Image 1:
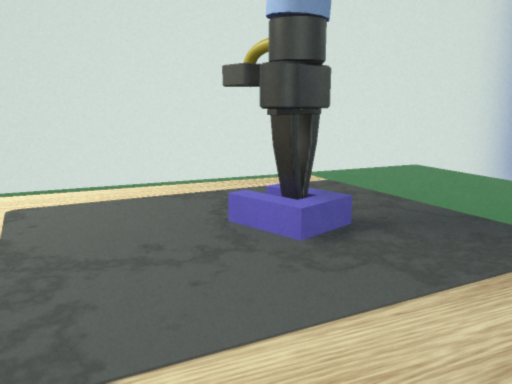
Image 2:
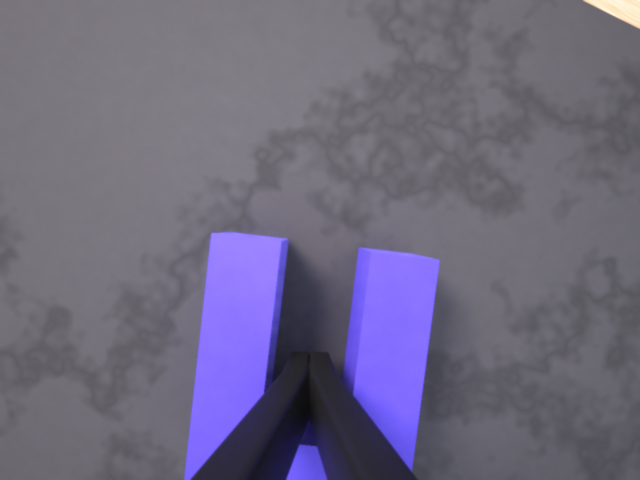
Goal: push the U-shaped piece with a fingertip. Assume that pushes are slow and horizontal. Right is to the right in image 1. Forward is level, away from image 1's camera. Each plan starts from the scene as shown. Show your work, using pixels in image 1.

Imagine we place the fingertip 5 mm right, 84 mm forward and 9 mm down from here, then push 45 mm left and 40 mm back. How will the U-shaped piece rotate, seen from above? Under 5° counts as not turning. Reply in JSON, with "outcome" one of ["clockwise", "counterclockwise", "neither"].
Center of mass: (293, 208)
Path: (292, 201) to (257, 208)
Looking along the push, its line passes 58 mm right of the center of mass.
Pushing on the right turns it counterclockwise.
Answer: {"outcome": "counterclockwise"}

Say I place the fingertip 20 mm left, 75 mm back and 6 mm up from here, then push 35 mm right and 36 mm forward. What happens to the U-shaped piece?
Center of mass: (293, 208)
Path: (279, 222) to (312, 213)
Looking along the push, its line passes 39 mm right of the center of mass.
Pushing on the right turns it counterclockwise.
Answer: It slides, and turns counterclockwise by about 20° (seen from above).

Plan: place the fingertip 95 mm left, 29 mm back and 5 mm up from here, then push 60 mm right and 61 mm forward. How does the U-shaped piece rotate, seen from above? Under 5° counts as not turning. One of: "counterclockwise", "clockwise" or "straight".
Center of mass: (293, 208)
Path: (203, 212) to (261, 199)
Looking along the push, its line passes 47 mm left of the center of mass.
Pushing on the left turns it clockwise.
Answer: clockwise
